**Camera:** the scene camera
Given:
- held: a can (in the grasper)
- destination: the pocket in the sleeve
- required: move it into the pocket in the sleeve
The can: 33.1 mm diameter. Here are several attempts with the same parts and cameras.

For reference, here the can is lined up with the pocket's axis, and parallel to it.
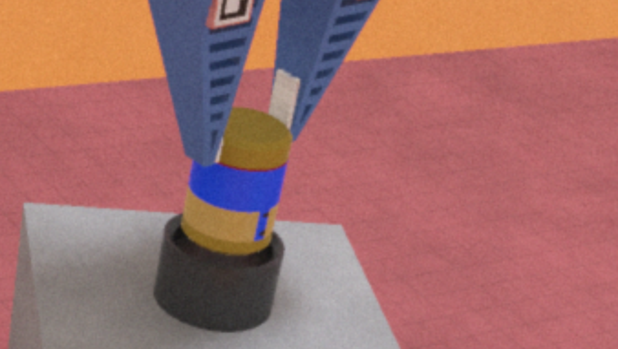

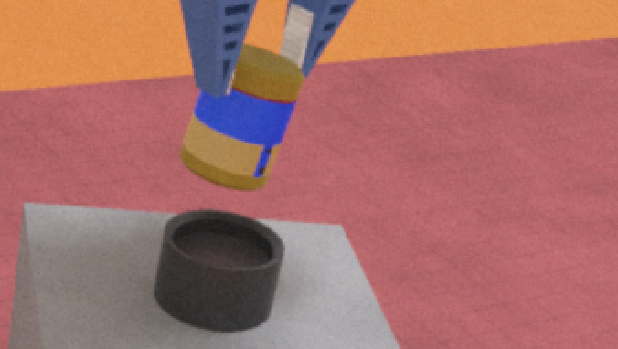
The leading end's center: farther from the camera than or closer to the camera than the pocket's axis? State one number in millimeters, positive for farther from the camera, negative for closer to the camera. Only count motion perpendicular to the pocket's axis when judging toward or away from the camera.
+6

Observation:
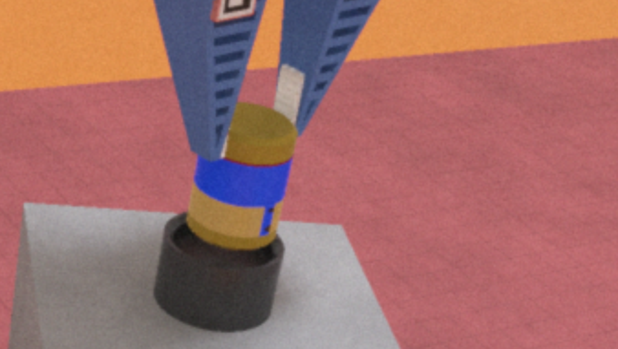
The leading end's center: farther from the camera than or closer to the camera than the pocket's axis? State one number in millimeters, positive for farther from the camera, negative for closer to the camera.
+2

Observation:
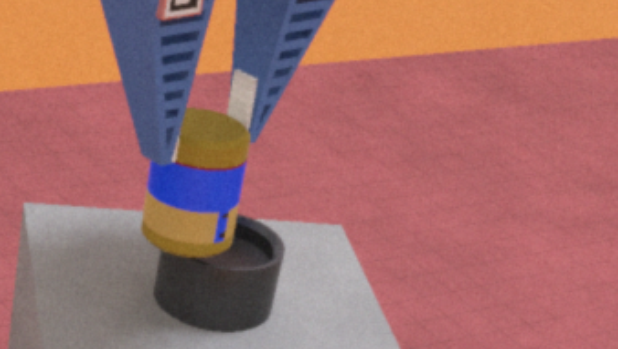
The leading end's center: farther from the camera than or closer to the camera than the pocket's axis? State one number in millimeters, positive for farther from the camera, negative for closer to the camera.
-9
